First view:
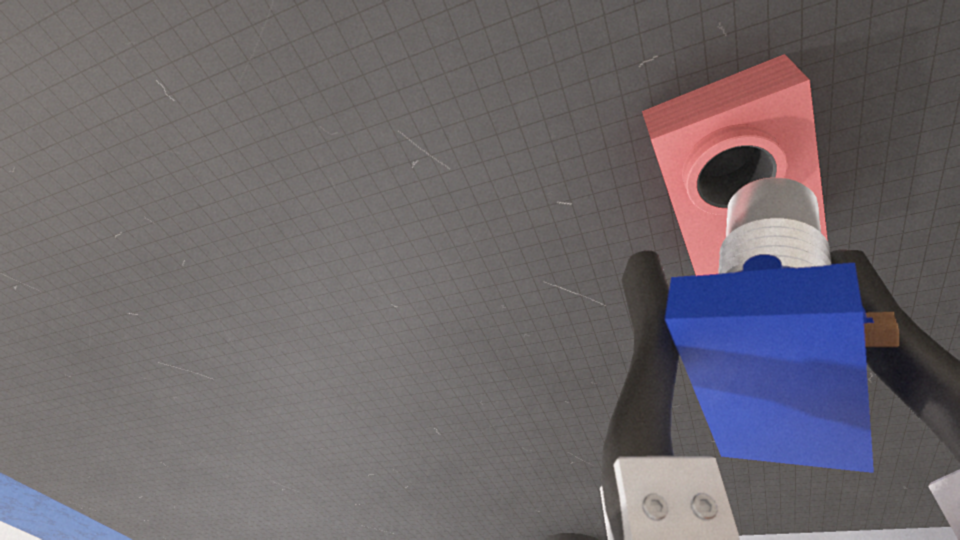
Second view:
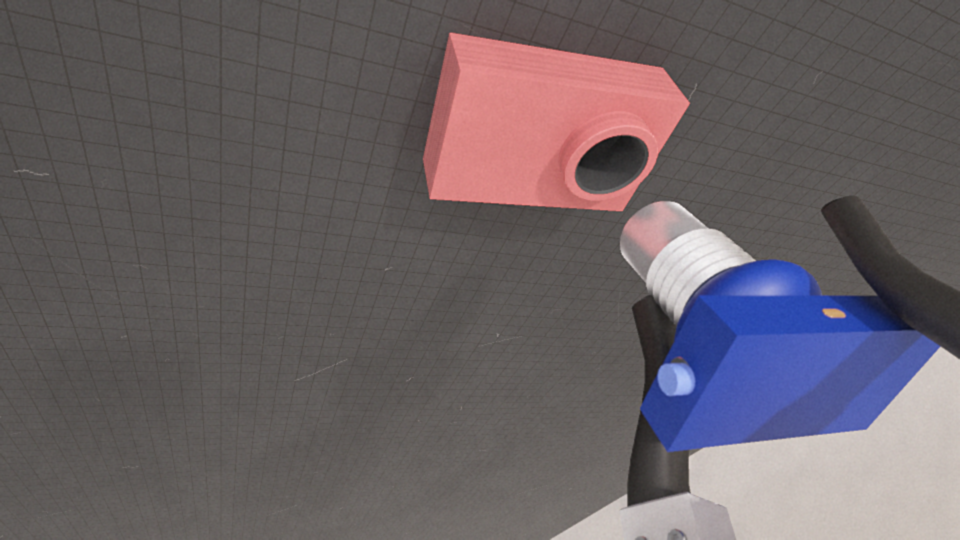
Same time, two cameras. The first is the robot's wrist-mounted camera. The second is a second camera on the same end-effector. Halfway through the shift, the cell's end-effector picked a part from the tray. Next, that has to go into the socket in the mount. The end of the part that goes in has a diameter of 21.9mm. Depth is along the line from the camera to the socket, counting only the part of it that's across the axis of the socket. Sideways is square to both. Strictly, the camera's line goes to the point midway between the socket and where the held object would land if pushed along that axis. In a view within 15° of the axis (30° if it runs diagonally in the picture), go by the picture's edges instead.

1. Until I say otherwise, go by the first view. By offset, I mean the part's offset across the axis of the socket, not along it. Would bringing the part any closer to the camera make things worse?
Yes
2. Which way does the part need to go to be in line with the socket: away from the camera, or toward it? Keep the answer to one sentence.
It needs to go away from the camera.
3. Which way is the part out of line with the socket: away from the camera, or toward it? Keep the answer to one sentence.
It is out of line toward the camera.
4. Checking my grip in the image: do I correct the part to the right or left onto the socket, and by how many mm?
Left, 5 mm
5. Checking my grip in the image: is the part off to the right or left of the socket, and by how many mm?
Right, 5 mm
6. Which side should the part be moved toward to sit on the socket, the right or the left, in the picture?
left
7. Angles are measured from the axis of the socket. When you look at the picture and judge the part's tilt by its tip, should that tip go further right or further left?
The tip should go further left.
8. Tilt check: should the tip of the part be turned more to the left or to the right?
left
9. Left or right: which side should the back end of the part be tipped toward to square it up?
Right
